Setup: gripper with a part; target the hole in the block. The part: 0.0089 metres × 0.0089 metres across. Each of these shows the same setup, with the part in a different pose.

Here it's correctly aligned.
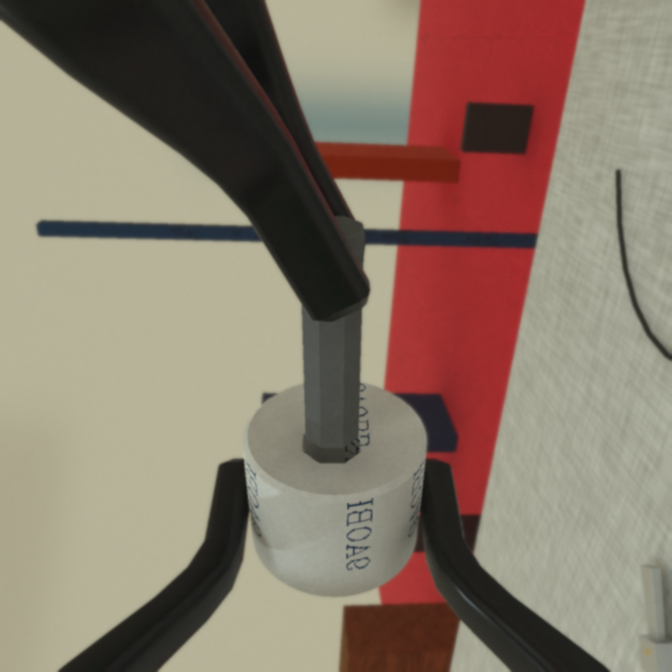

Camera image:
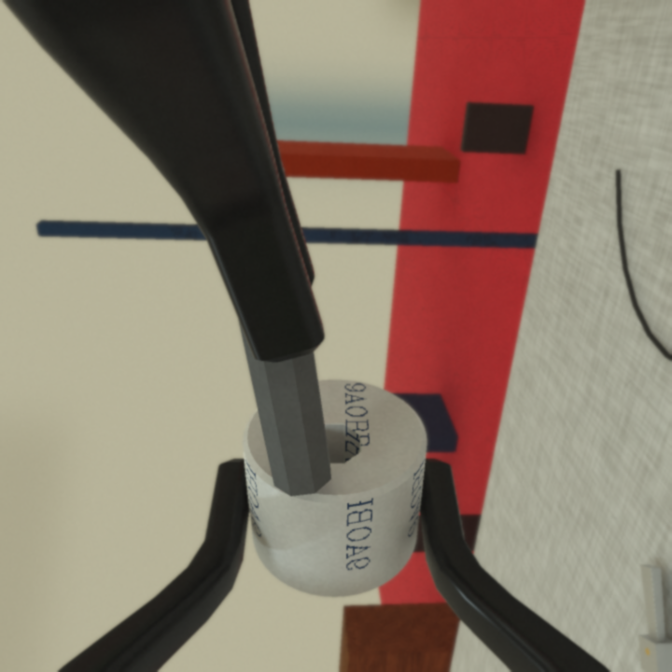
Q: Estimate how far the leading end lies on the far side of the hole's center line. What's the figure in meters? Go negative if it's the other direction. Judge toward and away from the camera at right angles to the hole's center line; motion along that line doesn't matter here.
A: -0.0096
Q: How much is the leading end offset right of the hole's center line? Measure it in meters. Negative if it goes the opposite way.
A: -0.0049
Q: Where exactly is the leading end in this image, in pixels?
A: [303, 476]

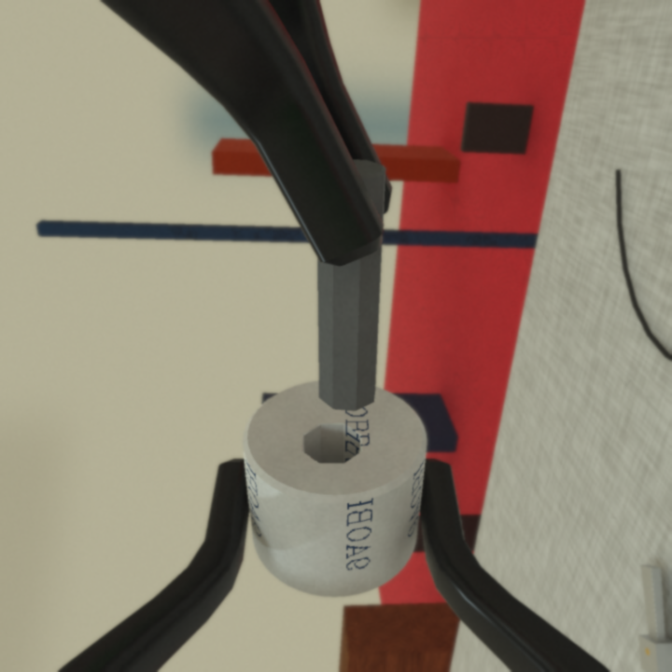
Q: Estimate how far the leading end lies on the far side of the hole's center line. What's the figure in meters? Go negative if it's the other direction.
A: -0.0002
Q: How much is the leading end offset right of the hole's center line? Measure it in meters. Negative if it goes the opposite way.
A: 0.0025
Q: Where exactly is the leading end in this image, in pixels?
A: [347, 395]

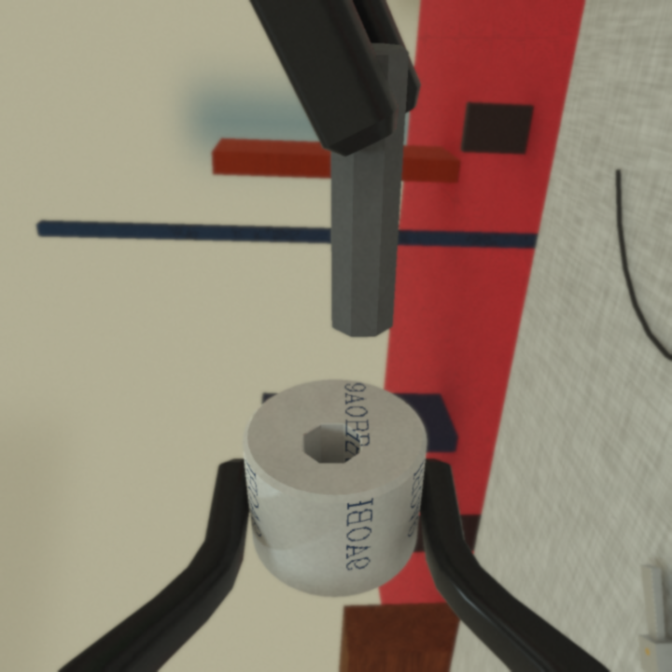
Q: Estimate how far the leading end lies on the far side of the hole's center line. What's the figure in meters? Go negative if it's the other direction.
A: -0.0017
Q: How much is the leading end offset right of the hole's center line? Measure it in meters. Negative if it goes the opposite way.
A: 0.0044
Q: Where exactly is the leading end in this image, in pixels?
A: [361, 323]

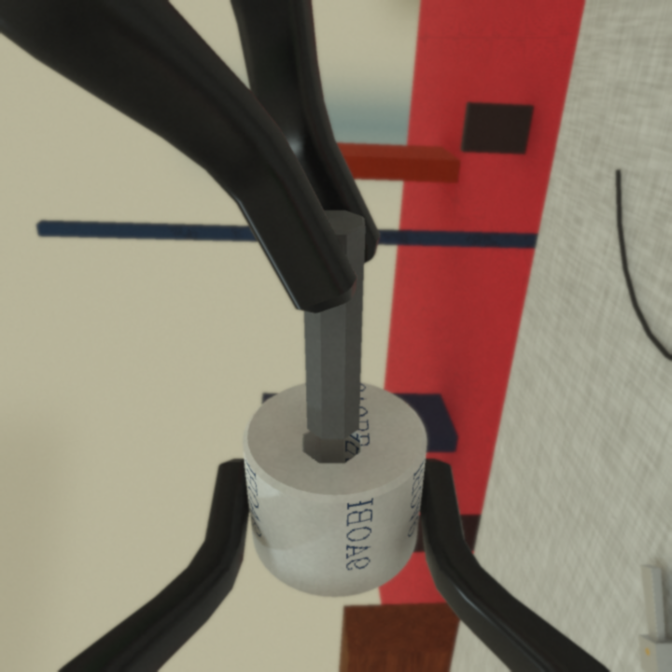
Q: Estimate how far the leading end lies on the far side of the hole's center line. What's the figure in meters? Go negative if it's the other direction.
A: 0.0021
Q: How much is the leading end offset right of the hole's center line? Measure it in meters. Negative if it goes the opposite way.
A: 0.0002
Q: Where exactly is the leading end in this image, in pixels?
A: [333, 423]

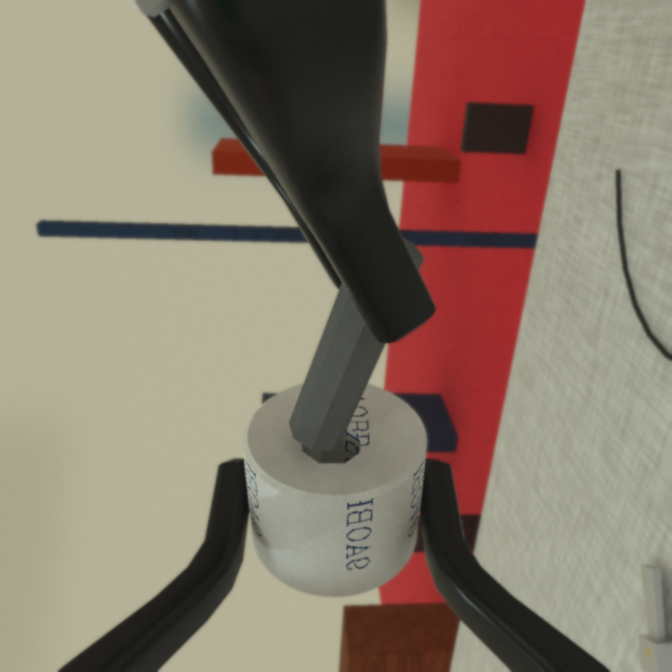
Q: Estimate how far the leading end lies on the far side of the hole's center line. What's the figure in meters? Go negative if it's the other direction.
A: 0.0003
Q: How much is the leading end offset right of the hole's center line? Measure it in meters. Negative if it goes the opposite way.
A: -0.0030
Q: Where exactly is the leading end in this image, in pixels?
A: [314, 432]

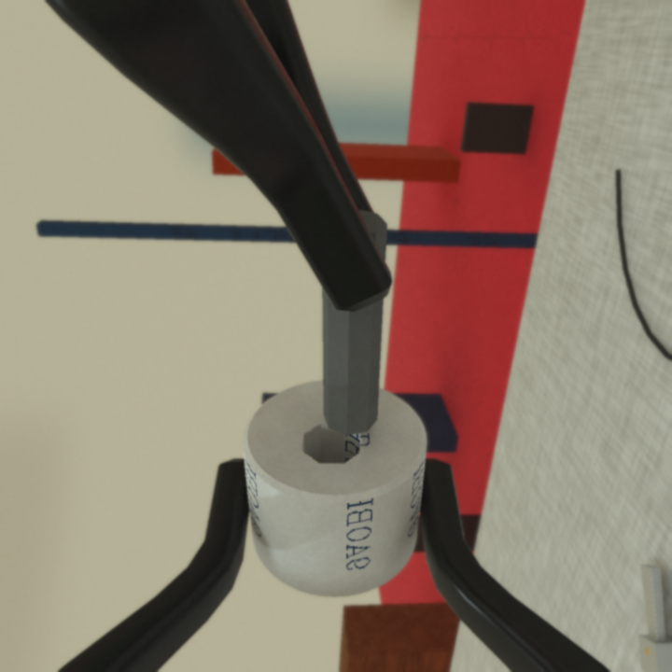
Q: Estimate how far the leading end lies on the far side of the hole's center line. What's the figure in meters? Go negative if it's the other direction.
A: 0.0042
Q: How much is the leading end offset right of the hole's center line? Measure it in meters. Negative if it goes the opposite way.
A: 0.0031
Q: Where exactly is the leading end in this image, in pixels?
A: [350, 418]

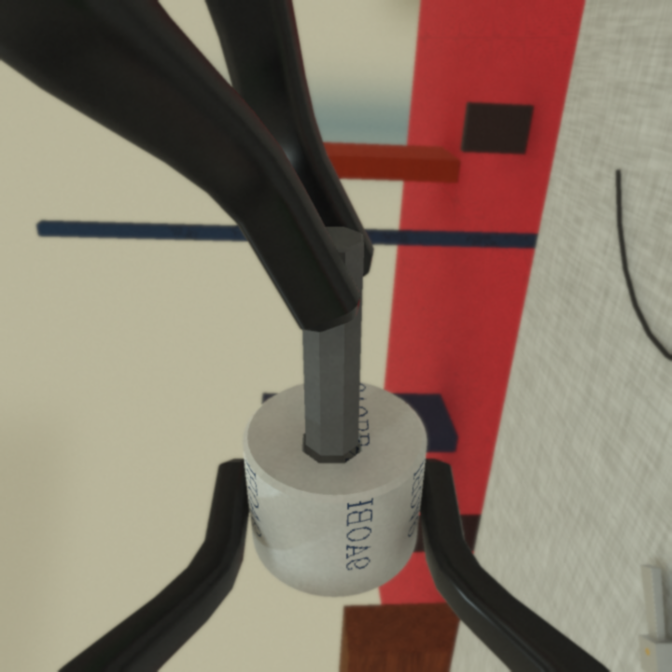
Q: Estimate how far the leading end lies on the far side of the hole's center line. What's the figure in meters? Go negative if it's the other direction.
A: 0.0000
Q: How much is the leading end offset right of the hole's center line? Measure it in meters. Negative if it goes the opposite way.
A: 0.0000
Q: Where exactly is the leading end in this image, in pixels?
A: [332, 439]
